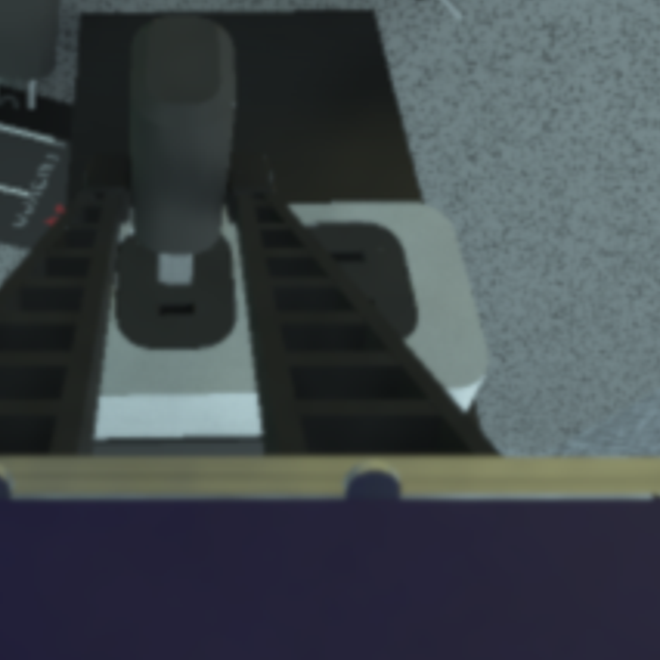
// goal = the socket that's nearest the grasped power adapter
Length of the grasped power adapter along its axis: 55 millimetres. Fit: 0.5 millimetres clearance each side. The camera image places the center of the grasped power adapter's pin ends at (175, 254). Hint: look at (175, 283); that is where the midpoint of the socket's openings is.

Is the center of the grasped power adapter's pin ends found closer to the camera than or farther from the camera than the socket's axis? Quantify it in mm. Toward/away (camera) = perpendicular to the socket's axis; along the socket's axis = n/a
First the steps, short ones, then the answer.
Tip at (175, 254), socket at (175, 283)
Gap along the axis ≈ 13.6 mm
Pushed straight in, it lands at (175, 290)
Its miss has a component of 7.3 px closer to the camera
Scale that way ≈ 3.91 px/mm
Offset = 7.3 / 3.91 = 1.9 mm
Answer: Closer, 1.9 mm

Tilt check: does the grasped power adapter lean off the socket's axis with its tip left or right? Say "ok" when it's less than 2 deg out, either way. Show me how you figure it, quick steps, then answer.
Tip at (175, 254)
50 mm back along its center line: (182, 81)
If it were straight, that would be at (176, 81)
The difference has a component of 6.0 px right
At about 6.02 px/mm, that's 6.0 / 6.02 = 1.0 mm
Its tail end leans asin(1.0 / 50) = 1° that way, so its tip points left
Answer: ok
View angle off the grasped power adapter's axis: 35 deg
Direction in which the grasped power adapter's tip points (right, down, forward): [-0.03, 0.67, 0.74]
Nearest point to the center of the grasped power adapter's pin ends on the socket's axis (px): (175, 247)
